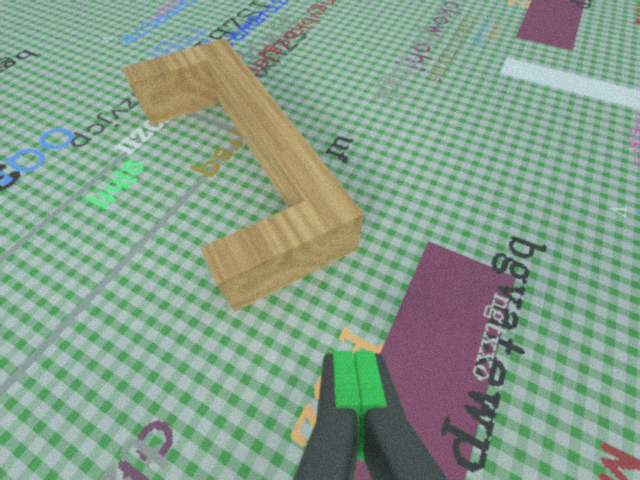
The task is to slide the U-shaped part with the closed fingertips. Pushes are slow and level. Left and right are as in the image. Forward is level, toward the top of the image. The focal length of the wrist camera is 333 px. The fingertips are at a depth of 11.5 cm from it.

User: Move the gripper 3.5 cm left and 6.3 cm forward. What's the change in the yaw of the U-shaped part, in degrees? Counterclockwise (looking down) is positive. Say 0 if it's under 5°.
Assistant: 0

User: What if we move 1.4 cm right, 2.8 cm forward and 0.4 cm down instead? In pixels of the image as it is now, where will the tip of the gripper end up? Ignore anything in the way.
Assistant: [384, 303]

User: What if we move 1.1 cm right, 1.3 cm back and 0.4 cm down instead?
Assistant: [388, 420]
